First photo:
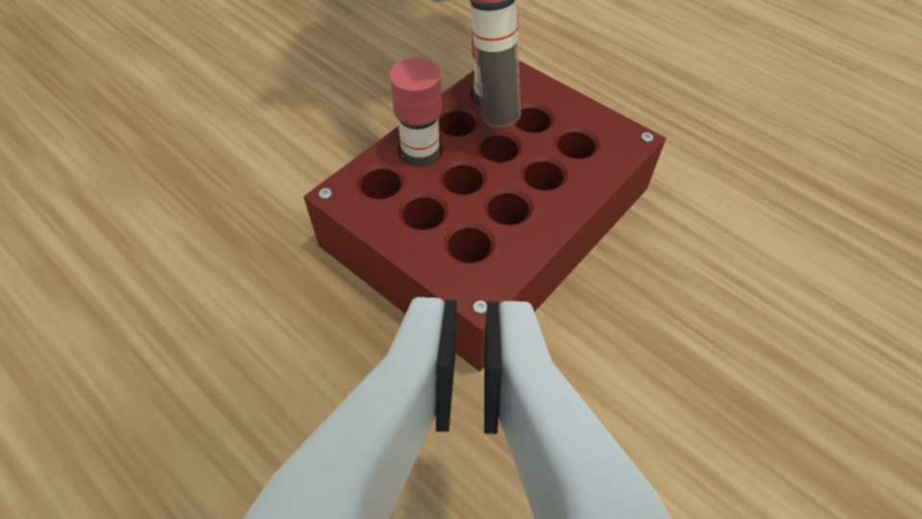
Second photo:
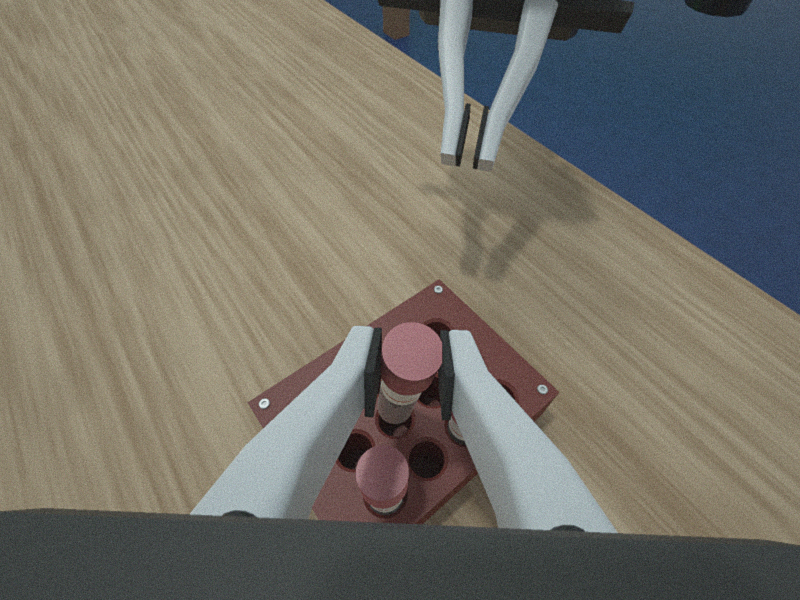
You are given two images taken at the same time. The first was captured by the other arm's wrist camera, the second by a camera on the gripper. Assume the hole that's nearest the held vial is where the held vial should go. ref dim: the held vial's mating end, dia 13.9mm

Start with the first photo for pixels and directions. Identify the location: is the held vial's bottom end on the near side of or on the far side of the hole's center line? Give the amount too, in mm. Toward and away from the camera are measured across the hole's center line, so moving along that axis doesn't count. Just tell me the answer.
0.0 mm
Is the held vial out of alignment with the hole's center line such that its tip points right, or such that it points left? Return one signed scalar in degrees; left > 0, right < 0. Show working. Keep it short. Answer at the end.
Tip at (501, 117)
30 mm back along its center line: (495, 39)
If it were straight, that would be at (506, 44)
The difference has a component of 11.6 px left
At about 3.15 px/mm, that's 11.6 / 3.15 = 3.7 mm
Its top leans asin(3.7 / 30) = 7° that way, so its tip points right
Answer: -7
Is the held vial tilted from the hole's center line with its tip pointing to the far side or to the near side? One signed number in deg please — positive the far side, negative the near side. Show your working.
If it were straight, the held vial would be seen about 49° from end-on
It's seen about 54° from end-on
Its top leans 54 - 49 = 5° to the far side, so its tip points to the near side
Answer: -5
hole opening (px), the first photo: (499, 145)
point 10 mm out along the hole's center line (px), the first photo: (500, 125)
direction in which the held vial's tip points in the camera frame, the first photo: [0.10, 0.65, 0.75]
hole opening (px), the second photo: (395, 418)
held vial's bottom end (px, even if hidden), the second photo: (394, 406)
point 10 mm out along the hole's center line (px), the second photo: (394, 409)
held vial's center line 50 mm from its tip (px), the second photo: (408, 364)
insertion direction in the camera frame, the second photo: [-0.02, 0.58, 0.82]
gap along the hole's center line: 13.7 mm
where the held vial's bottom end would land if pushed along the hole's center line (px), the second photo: (395, 418)
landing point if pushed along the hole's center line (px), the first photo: (499, 145)
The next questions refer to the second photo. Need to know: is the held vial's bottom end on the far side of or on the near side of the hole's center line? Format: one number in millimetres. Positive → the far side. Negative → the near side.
0.0
